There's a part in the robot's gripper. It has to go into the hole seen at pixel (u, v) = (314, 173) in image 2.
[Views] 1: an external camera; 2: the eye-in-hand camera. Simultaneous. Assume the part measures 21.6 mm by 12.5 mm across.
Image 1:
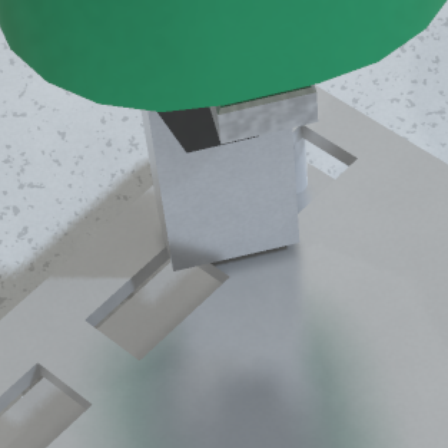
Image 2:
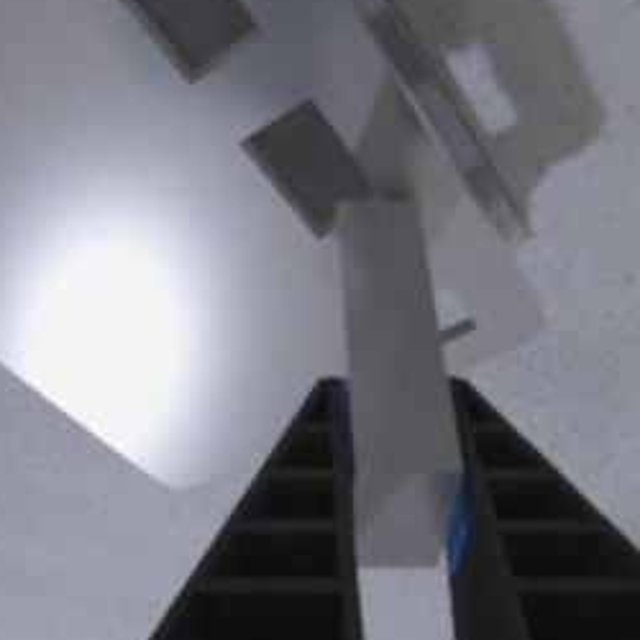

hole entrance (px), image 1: (157, 298)
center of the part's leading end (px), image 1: (228, 228)
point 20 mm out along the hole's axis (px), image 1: (144, 223)
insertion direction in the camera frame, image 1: [0.12, 0.56, 0.82]
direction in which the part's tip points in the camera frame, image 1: [0.12, 0.56, 0.82]
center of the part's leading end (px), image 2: (371, 256)
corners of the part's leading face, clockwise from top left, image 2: (335, 201), (418, 201), (402, 305), (329, 305)
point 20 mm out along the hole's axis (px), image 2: (319, 261)
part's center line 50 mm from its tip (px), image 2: (398, 515)
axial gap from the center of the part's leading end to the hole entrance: 0.19 cm
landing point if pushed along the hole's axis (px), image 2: (370, 248)
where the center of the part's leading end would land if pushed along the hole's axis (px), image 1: (228, 235)
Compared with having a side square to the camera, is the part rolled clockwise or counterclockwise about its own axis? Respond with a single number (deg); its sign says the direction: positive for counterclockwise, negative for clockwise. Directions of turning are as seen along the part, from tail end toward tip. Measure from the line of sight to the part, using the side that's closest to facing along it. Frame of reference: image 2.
-9
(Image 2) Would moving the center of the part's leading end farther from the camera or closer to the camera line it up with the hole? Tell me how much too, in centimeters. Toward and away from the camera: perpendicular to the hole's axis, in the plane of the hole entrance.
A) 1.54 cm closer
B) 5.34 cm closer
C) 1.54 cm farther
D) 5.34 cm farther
A
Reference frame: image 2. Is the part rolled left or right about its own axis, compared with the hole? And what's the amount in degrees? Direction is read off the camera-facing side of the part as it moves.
right, 35°
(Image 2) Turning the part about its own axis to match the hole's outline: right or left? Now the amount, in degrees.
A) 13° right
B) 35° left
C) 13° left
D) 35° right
B
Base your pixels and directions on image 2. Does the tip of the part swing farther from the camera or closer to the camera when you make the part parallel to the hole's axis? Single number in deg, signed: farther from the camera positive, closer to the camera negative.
0
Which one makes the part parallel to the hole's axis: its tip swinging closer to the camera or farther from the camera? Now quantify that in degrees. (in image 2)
0°
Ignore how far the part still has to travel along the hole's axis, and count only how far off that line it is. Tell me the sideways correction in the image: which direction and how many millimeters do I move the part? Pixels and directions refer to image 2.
Left, 7.7 mm
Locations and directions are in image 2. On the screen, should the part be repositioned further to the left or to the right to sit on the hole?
It should be repositioned further to the left.
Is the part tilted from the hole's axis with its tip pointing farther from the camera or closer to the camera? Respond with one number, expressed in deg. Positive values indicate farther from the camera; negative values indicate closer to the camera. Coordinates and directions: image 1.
0
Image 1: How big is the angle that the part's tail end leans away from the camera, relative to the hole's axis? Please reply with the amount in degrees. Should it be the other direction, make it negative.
0
